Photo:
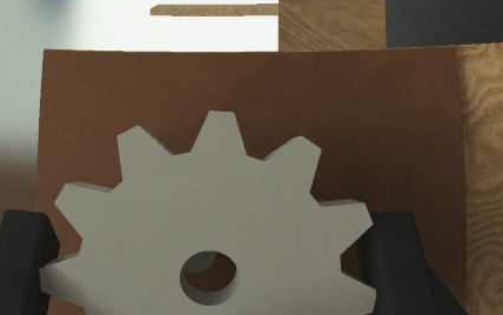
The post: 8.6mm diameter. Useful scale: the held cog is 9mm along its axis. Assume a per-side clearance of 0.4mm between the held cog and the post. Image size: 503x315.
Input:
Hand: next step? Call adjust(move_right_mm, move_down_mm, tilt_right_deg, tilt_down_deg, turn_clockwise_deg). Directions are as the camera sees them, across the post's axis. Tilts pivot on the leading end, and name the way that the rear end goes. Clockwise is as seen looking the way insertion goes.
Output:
adjust(-3.1, -2.6, 0, 0, 0)
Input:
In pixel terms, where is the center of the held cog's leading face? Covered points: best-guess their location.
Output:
(209,267)
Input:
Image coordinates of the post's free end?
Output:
(191,250)
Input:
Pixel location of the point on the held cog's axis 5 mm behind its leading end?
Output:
(209,273)
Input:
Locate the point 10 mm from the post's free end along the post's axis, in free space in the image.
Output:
(189,261)
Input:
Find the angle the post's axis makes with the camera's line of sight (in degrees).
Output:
10.1°
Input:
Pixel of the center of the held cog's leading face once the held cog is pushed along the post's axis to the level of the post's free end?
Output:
(209,264)
